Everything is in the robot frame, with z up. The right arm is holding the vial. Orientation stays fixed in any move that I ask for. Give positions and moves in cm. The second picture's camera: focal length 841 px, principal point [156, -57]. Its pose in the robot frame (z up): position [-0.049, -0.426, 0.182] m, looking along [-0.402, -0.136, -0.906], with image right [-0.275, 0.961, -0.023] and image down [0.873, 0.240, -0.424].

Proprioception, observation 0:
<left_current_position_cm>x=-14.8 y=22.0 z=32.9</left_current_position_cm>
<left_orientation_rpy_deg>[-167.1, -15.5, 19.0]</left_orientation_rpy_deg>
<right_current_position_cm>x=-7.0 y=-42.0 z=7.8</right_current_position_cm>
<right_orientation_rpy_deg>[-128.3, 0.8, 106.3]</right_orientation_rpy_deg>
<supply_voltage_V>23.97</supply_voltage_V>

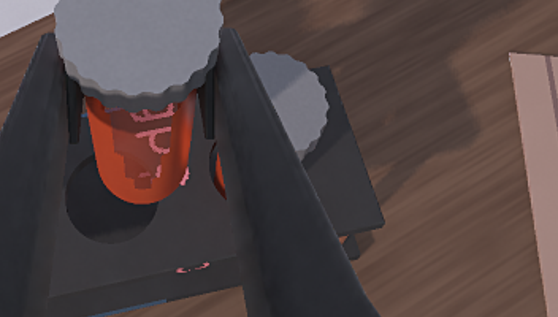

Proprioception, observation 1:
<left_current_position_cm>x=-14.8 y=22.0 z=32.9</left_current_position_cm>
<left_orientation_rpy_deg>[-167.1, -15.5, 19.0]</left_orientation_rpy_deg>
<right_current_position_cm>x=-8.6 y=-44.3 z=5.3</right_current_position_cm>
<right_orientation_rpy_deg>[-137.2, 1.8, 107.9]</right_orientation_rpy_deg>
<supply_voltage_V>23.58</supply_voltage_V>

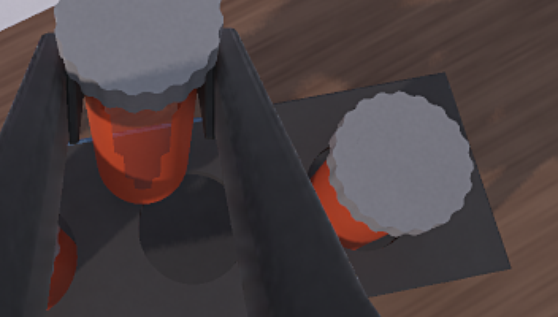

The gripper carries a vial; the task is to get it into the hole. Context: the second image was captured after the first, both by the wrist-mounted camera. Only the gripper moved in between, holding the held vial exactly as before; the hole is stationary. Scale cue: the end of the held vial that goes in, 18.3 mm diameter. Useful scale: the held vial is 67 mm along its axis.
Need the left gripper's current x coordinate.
-14.8 cm
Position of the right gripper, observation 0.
x=-7.0 y=-42.0 z=7.8
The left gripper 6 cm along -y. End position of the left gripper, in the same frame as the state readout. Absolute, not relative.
x=-14.8 y=16.0 z=32.9
